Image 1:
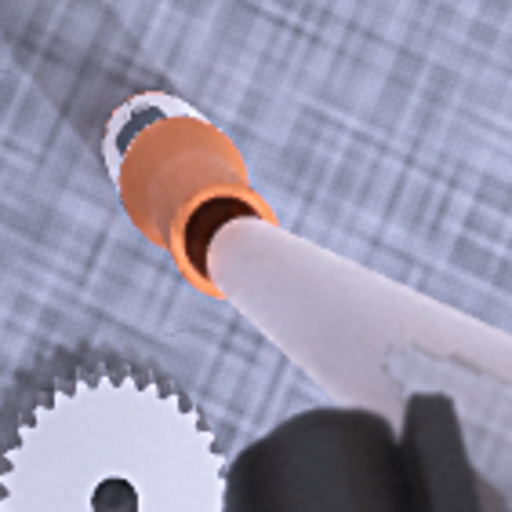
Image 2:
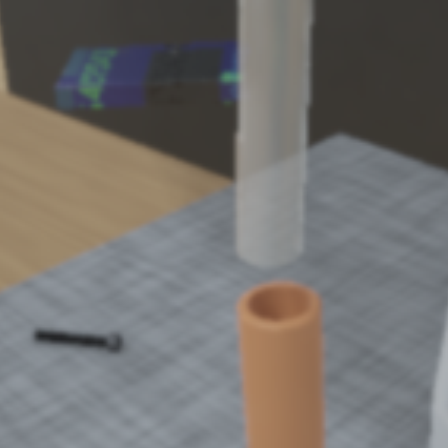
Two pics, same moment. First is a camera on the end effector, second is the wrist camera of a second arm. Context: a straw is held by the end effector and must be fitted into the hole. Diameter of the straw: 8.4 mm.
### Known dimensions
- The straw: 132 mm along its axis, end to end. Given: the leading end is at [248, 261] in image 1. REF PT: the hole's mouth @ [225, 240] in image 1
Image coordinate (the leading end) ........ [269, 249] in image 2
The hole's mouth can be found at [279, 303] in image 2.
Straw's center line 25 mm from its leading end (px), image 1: [290, 289]
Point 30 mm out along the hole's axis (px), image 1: [267, 296]
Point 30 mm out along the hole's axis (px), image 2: [269, 102]
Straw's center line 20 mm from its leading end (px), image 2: [272, 113]
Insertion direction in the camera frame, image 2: [0.05, 0.91, 0.41]
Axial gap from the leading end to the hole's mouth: 9.1 mm
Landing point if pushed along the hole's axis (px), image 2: [272, 306]
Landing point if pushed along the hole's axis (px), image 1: [237, 246]
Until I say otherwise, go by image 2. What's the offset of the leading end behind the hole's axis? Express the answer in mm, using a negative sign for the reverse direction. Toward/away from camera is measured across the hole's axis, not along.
-0.9
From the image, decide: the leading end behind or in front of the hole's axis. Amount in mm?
0.9 mm in front
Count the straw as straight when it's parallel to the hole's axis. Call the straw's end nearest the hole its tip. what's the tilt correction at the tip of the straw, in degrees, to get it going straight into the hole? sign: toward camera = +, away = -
+1.9°
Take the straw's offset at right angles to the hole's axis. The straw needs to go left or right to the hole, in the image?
Right
